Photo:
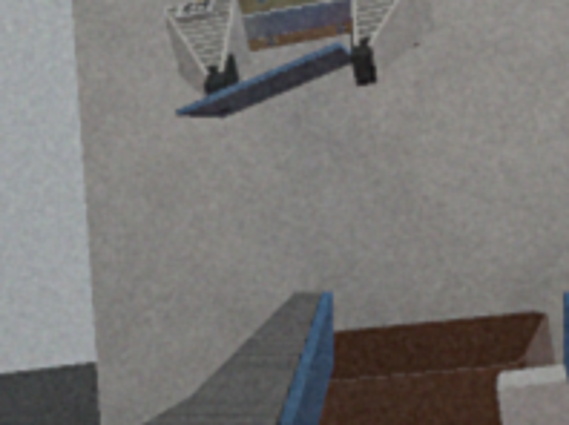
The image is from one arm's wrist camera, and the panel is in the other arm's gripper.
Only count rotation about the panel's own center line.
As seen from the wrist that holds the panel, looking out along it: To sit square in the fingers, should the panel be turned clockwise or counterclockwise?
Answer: counterclockwise

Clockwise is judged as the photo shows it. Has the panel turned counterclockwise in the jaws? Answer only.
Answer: yes

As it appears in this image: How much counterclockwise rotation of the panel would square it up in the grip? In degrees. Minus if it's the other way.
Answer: -12.5
